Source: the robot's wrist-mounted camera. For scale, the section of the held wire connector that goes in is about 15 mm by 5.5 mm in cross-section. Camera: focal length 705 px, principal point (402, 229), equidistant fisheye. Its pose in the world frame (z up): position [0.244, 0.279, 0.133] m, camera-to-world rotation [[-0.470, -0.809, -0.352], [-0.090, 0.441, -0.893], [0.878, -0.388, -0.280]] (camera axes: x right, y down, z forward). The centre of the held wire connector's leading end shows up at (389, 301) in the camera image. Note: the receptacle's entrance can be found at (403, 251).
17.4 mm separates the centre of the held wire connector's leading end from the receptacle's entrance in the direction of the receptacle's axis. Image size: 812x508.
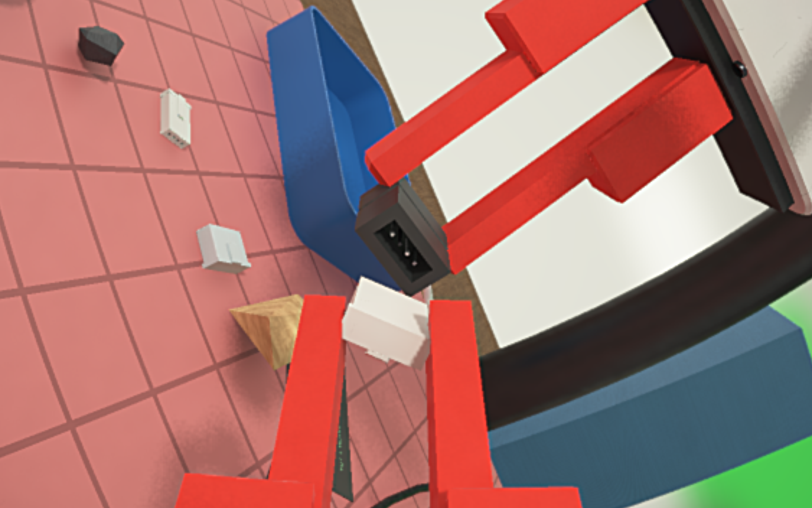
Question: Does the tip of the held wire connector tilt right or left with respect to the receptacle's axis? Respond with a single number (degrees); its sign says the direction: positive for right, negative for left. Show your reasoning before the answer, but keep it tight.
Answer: Tip at (389, 301)
20 mm back along its center line: (386, 330)
If it were straight, that would be at (386, 354)
The difference has a component of 1.1 px left
At about 5.41 px/mm, that's 1.1 / 5.41 = 0.2 mm
Its tail end leans asin(0.2 / 20) = 1° that way, so its tip points right
So: 1
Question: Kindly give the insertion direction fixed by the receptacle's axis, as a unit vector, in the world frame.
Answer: [0.00, -1.00, -0.09]
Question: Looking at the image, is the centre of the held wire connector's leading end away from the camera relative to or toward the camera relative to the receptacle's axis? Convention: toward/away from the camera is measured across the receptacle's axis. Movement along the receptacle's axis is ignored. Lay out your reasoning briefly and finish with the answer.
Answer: Tip at (389, 301), receptacle at (403, 251)
Gap along the axis ≈ 17.4 mm
Pushed straight in, it lands at (390, 264)
Its miss has a component of 13.3 px away from the camera
Scale that way ≈ 3.87 px/mm
Offset = 13.3 / 3.87 = 3.4 mm
So: Away
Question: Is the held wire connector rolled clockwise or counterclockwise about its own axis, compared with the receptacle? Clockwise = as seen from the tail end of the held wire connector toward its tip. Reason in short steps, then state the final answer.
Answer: Across its tip, its midline runs from (356, 287) to (421, 315)
Matched to the receptacle, that would run from (368, 273) to (409, 329)
So it's rolled about 32° counterclockwise
So: Counterclockwise
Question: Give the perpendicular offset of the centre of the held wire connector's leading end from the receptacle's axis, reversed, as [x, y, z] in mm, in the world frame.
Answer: [1.6, -0.4, 4.1]
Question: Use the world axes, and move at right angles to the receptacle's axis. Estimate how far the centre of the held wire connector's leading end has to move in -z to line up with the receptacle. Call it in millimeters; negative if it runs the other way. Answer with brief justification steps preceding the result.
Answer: Move right ≈ 2.8 mm, along [-0.50, -0.08, 0.86]
Move away from the camera ≈ -3.4 mm, along [-0.87, 0.05, -0.49]
z: 2.8 × 0.86 + -3.4 × -0.49 = 4.1 mm
So: -4.1
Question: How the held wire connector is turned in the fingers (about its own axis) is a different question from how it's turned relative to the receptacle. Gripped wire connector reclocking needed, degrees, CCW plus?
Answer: +21°
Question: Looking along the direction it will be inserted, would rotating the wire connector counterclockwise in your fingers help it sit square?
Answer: Yes
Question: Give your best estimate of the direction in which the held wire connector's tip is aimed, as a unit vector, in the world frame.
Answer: [-0.22, -0.95, -0.20]
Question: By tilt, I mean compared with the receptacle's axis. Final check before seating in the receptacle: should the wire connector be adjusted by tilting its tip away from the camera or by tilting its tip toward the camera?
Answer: It should be adjusted by tilting its tip 14° toward the camera.
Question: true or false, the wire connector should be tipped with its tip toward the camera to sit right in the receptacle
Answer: true
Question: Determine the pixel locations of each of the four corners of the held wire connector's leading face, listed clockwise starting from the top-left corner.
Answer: (361, 276), (426, 304), (416, 326), (351, 299)
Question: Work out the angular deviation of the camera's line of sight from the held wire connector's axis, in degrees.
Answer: 15°
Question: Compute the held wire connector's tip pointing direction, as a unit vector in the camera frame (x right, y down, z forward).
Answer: [0.01, -0.16, 0.99]
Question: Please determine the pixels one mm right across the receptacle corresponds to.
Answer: 4.3
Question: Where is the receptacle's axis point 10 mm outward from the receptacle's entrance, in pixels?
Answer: (403, 271)
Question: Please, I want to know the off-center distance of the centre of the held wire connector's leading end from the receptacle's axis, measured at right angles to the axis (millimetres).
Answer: 4.5 mm
